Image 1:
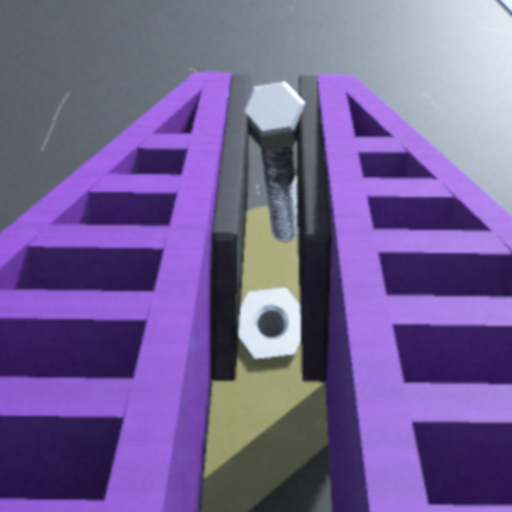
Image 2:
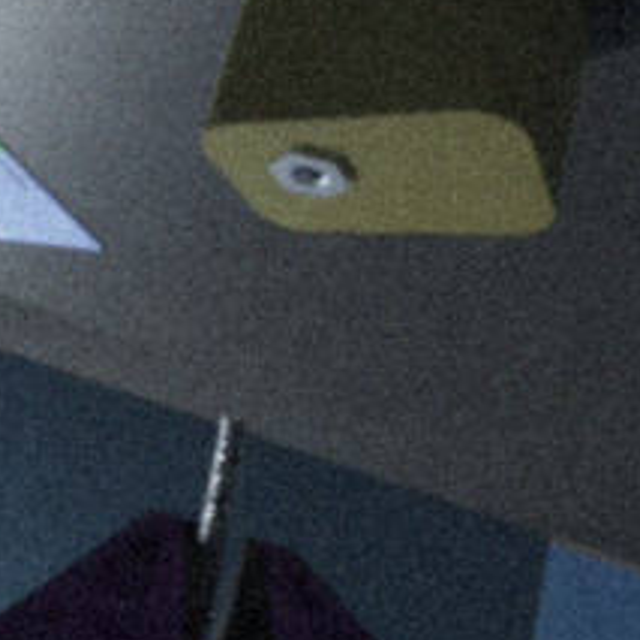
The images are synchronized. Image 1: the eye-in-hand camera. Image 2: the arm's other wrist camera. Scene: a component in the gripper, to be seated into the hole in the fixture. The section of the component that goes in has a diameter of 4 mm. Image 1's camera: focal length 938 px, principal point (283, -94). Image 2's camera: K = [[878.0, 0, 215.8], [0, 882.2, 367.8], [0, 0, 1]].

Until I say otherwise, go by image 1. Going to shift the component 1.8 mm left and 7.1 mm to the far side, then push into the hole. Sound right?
Not yet. Tilt the component's back end 3.3 degrees right and 7.9 degrees to the far side, pivoting on its tip. Then make that move, and guide it straight in.
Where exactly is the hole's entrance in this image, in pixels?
(271, 322)
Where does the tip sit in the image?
(285, 229)
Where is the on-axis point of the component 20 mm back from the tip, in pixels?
(278, 162)
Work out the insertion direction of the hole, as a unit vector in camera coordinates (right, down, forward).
[-0.02, 0.76, 0.65]
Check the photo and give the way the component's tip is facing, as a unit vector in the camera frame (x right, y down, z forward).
[0.04, 0.67, 0.74]
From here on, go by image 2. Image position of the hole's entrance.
(308, 176)
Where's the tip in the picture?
(236, 421)
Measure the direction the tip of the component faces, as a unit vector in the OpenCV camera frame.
[0.19, -0.91, 0.37]
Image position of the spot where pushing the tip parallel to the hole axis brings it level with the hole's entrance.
(309, 152)
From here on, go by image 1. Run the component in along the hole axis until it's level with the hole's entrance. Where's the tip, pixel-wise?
(280, 364)
